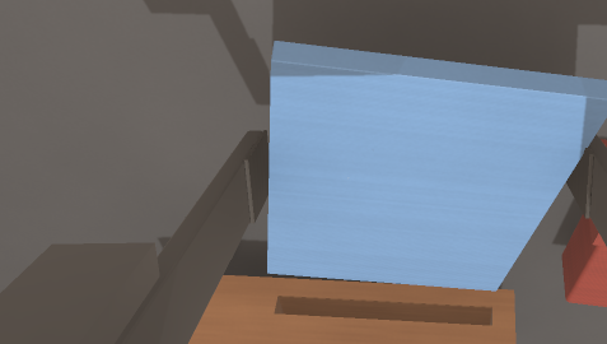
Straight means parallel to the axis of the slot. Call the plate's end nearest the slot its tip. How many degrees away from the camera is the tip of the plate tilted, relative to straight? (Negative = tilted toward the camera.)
7°
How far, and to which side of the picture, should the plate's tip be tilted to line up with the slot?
10° to the right
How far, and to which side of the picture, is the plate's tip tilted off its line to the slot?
10° to the left
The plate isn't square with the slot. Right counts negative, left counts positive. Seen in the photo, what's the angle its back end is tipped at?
-10°
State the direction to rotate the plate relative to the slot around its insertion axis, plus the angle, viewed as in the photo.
clockwise, 4°
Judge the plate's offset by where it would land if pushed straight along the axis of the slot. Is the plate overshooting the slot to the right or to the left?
right
